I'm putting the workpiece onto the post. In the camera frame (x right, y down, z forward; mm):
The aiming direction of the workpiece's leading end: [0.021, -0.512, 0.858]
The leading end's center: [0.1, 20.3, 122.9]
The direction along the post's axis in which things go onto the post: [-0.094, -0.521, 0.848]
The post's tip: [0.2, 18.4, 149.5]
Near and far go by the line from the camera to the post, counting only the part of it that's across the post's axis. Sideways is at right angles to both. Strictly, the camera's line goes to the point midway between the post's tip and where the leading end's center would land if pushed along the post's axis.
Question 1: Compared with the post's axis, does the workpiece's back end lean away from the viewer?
No
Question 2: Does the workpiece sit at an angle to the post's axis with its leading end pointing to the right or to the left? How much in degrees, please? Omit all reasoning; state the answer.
6° right
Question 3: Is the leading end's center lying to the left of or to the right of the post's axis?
Left
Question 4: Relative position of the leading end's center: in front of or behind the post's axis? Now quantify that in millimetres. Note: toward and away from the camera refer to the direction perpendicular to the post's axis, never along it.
12.4 mm in front
